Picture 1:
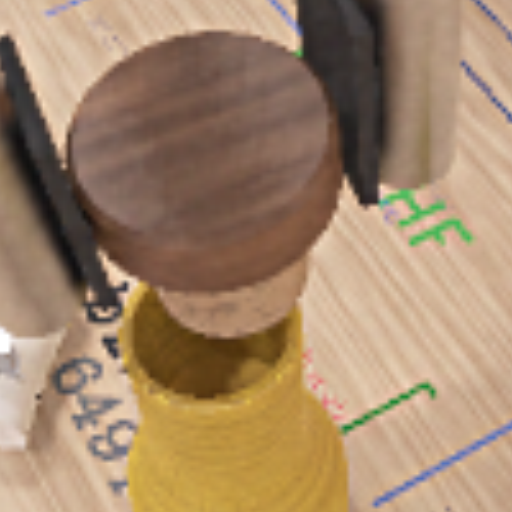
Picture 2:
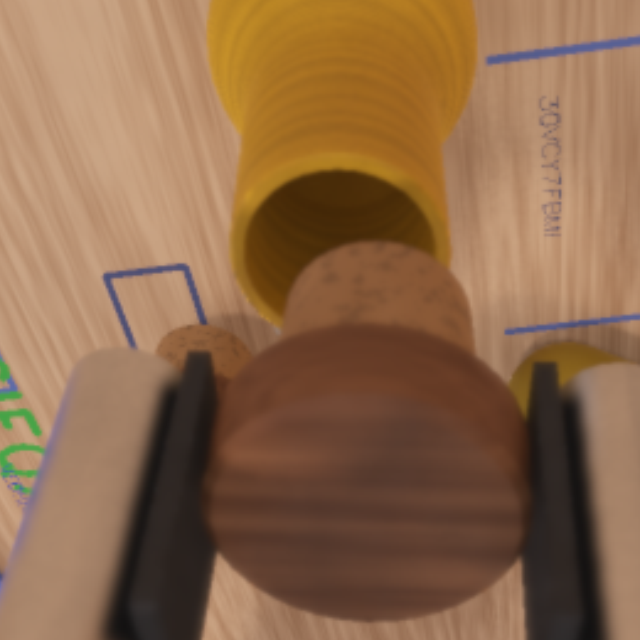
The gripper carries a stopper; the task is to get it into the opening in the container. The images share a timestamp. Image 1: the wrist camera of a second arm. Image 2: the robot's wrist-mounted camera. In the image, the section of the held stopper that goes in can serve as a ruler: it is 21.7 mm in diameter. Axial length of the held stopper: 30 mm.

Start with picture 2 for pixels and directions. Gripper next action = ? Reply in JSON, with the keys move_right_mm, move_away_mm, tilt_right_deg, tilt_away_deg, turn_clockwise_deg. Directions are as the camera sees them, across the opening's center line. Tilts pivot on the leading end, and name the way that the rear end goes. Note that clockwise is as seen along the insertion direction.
{"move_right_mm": -4.3, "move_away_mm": 0.1, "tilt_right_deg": 3, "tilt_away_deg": 0, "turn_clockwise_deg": 0}
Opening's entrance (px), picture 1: [209, 326]
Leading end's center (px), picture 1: [231, 268]
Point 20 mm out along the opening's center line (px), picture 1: [195, 246]
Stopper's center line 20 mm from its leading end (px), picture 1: [211, 180]
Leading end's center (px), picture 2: [379, 322]
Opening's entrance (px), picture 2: [340, 258]
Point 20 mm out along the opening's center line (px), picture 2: [339, 370]
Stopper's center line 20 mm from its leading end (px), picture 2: [371, 450]
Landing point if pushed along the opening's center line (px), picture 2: [377, 258]
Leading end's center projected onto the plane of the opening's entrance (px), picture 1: [238, 315]
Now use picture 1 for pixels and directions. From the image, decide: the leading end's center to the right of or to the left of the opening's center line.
Right
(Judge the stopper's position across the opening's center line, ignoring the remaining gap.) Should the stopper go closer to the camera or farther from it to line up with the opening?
Closer
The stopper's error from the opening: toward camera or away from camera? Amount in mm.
Away from camera, 1 mm.
